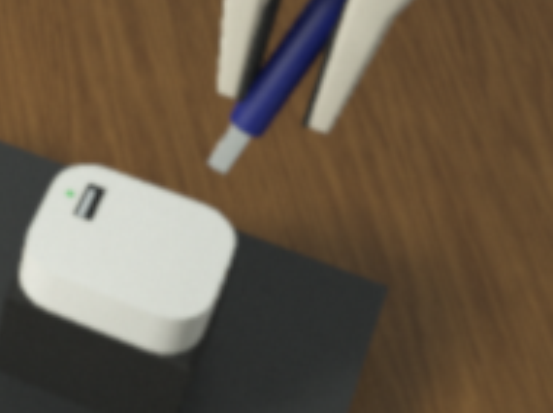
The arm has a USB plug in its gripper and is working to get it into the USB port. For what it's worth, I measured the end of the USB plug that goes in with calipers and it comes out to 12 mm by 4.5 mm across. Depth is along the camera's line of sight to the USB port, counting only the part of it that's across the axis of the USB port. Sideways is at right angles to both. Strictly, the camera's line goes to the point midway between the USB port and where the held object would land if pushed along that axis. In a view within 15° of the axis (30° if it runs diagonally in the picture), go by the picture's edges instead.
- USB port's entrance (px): x=90, y=201
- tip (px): x=220, y=160
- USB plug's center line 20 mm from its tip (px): x=267, y=93
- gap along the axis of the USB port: 41.2 mm
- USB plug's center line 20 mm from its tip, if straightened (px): x=238, y=100
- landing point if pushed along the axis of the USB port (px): x=187, y=273
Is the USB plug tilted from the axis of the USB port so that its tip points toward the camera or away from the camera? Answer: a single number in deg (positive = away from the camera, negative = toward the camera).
-21
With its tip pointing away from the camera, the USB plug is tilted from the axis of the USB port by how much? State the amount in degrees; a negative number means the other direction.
-21
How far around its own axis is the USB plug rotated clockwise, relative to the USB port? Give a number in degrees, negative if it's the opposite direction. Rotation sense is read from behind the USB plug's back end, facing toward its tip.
2
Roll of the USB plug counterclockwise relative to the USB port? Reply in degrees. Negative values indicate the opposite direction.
-2
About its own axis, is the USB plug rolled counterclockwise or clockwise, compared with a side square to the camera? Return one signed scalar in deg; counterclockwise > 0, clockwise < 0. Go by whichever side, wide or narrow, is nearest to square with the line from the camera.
3
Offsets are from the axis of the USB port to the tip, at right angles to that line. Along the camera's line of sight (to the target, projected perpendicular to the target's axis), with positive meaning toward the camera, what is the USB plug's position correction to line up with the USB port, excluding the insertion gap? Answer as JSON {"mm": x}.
{"mm": -14.3}
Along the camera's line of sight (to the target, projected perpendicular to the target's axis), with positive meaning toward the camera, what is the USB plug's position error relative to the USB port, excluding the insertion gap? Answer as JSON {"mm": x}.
{"mm": 14.3}
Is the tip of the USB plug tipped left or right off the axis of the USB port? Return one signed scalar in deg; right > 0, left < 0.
-18
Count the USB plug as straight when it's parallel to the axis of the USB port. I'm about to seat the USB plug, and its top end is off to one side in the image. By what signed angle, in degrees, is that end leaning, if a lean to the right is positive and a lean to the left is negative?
18°
